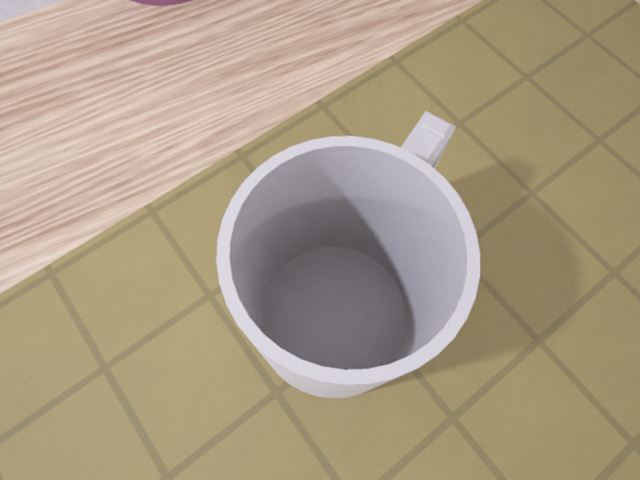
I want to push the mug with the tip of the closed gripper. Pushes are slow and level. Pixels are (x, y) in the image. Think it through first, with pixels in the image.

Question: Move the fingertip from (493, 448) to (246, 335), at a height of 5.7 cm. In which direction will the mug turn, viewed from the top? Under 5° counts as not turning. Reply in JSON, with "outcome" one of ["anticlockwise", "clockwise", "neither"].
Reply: Center of mass: (347, 280)
Looking along the push, its line passes 3.6 cm left of the center of mass.
Pushing on the left turns it clockwise.
Answer: {"outcome": "clockwise"}
